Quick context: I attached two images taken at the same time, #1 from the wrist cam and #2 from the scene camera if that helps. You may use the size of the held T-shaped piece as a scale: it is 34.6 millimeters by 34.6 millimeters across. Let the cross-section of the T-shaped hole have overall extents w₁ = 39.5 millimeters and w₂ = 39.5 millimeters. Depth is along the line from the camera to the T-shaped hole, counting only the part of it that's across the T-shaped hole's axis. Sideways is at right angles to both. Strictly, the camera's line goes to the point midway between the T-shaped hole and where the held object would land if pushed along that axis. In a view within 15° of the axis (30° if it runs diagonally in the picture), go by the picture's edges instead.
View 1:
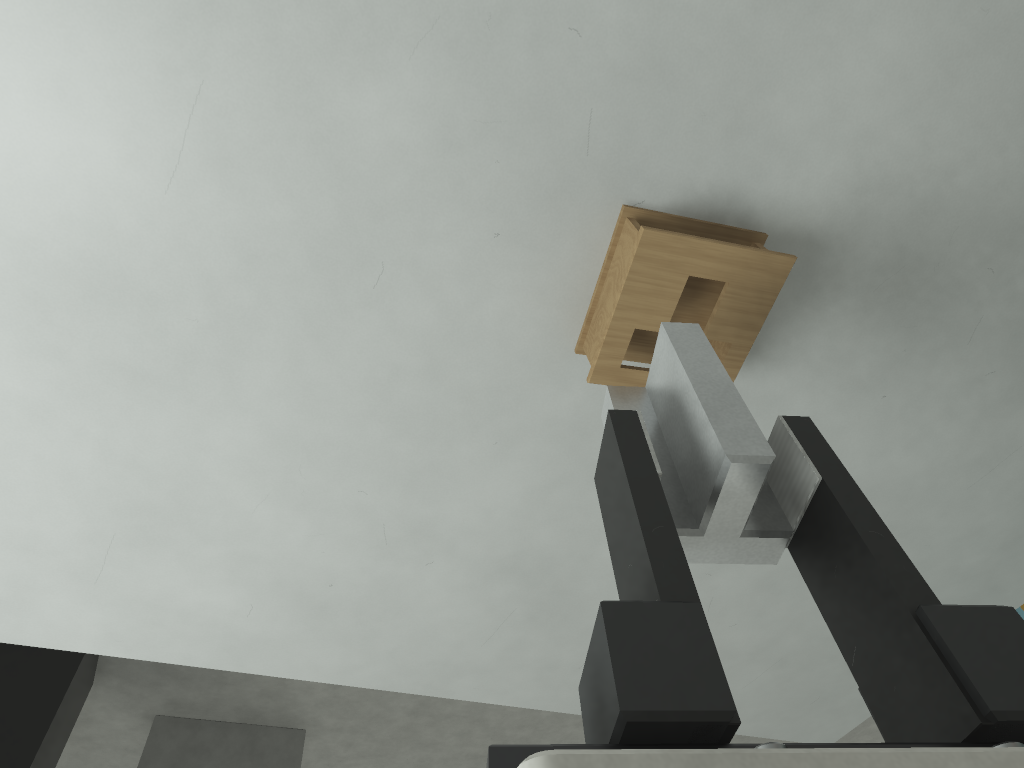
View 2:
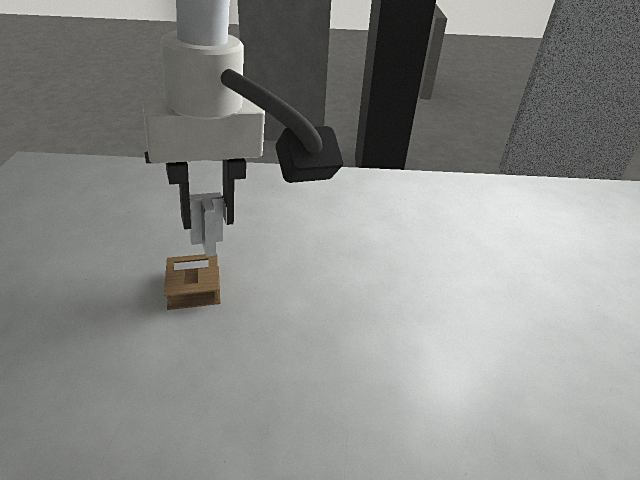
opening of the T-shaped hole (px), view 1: (687, 328)
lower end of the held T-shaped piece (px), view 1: (665, 370)
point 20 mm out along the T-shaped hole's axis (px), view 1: (709, 358)
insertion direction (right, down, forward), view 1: [-0.13, -0.56, 0.82]
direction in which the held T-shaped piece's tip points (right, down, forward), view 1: [-0.04, -0.57, 0.82]
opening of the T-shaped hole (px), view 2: (191, 271)
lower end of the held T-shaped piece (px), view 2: (208, 246)
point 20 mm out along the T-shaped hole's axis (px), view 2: (188, 258)
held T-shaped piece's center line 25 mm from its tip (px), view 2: (207, 228)
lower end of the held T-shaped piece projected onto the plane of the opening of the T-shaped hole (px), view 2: (211, 270)
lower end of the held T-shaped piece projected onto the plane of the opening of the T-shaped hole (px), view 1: (631, 314)
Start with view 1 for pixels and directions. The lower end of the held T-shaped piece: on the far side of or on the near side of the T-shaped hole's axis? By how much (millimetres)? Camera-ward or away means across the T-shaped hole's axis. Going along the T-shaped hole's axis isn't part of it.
18.7 mm to the near side
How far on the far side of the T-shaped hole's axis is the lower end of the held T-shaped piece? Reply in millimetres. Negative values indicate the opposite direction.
-18.7
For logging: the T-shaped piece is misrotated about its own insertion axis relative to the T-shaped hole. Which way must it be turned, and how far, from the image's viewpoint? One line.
clockwise 9 degrees
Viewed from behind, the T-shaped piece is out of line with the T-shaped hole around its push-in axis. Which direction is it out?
Counterclockwise
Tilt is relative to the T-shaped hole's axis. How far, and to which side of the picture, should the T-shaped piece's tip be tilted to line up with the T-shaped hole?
5° to the left
